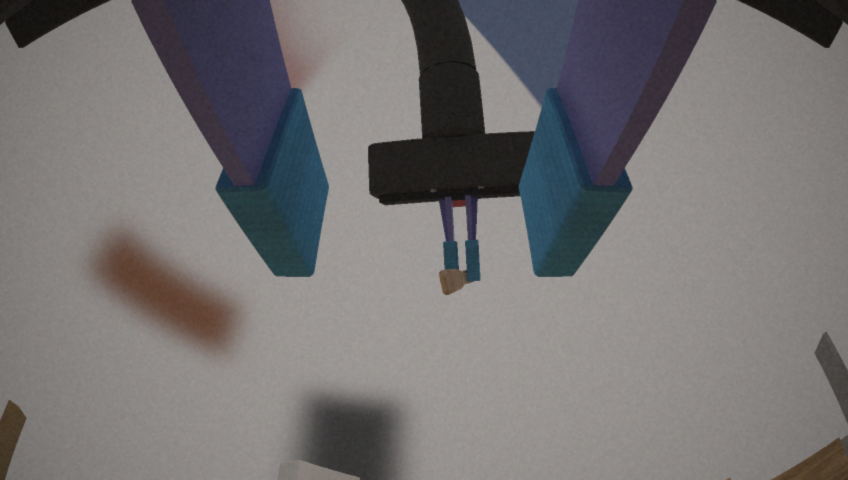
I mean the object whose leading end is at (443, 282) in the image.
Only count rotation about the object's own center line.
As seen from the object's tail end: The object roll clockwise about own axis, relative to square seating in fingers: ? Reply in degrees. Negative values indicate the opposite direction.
11
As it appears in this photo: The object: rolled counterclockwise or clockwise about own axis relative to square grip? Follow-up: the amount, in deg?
Counterclockwise, 11°
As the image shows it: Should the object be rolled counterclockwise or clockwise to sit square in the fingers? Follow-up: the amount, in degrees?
Clockwise, 11°
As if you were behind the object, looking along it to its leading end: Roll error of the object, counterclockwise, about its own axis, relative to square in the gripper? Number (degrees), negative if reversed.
-11
